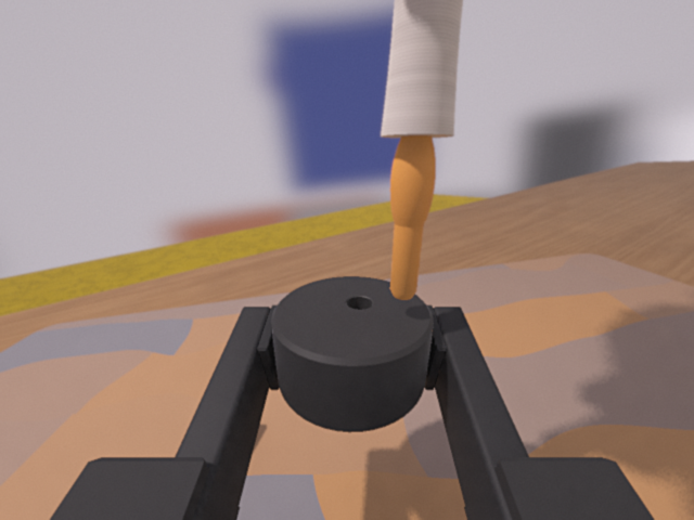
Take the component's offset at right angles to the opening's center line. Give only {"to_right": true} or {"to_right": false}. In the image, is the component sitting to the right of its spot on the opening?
{"to_right": true}
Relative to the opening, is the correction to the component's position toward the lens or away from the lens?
Away from the lens
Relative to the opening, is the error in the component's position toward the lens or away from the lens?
Toward the lens
